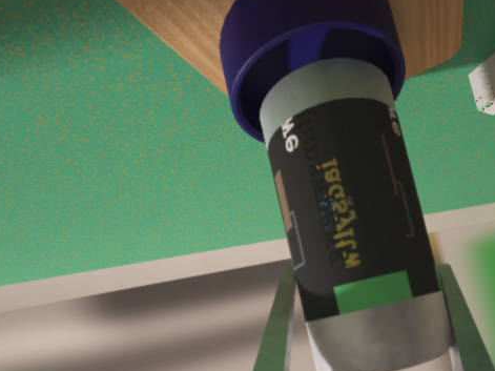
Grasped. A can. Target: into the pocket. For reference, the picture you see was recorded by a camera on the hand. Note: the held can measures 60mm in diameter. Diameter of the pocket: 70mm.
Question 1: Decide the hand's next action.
It's lined up and straight, so slide it straight in.
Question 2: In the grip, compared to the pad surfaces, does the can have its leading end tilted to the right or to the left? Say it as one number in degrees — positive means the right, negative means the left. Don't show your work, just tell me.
-12
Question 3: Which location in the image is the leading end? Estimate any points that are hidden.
x=325, y=107
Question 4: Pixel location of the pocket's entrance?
x=320, y=102
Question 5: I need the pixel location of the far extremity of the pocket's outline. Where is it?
x=330, y=141
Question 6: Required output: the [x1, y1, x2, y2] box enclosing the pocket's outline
[241, 33, 396, 145]
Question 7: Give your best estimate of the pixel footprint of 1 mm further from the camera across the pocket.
1.4
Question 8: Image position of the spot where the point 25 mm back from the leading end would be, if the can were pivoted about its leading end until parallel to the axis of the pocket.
x=337, y=159
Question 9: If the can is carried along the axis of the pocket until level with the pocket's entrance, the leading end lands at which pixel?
x=324, y=104
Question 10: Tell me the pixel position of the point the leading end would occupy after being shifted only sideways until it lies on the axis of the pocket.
x=321, y=105
